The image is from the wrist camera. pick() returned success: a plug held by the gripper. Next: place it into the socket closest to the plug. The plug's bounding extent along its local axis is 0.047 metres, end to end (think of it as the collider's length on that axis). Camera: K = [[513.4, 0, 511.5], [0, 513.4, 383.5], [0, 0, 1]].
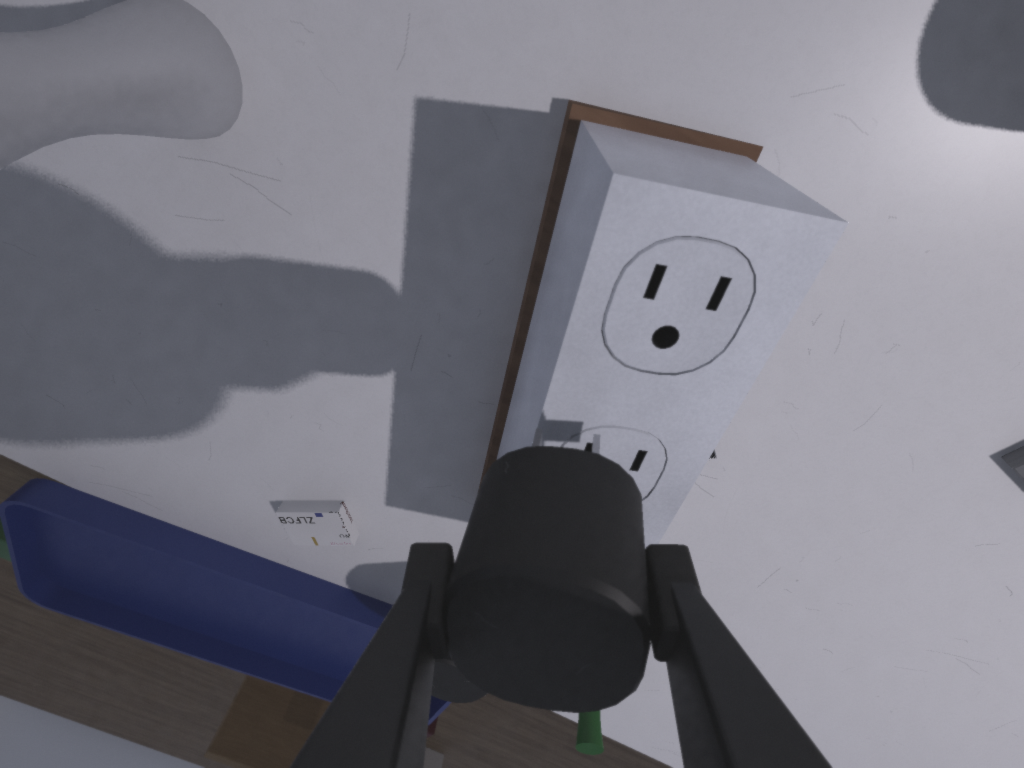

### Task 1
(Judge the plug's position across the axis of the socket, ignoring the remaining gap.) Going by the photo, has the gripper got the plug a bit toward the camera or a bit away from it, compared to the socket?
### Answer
A bit toward the camera, 10.0 mm.
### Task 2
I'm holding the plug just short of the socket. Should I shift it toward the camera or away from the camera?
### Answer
I should shift it away from the camera.
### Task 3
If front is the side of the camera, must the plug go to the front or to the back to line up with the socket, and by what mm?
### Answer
To the back, 10.0 mm.
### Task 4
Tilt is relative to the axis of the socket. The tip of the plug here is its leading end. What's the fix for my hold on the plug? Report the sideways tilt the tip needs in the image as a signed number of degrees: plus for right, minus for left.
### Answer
-8.6°
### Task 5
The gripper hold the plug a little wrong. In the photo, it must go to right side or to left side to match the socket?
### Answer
Right side
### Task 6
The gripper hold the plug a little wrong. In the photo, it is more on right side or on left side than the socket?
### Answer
Left side
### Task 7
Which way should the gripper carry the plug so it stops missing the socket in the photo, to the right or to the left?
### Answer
It should carry it to the right.
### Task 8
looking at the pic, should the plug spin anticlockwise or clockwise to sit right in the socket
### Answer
clockwise
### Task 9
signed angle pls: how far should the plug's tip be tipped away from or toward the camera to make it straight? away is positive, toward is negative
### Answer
-7.7°
